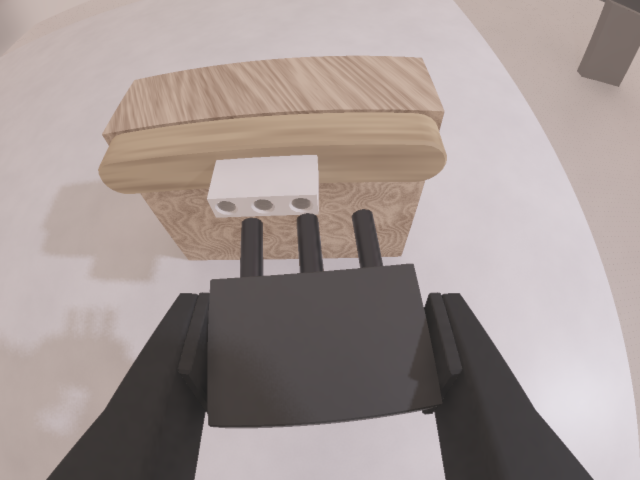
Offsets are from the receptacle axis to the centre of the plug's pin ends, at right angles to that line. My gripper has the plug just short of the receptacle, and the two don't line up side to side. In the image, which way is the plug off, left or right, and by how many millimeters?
Right, 11.5 mm
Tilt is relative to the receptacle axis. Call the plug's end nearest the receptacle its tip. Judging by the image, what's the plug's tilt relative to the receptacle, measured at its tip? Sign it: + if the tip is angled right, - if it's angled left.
-5°
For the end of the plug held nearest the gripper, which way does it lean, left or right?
right
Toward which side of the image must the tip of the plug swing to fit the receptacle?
Right
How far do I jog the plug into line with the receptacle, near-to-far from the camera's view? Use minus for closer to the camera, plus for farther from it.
+26.6 mm
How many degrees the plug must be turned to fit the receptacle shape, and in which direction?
2° counterclockwise
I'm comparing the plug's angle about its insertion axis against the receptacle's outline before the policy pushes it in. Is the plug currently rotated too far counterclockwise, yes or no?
No.
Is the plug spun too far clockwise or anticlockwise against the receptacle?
clockwise
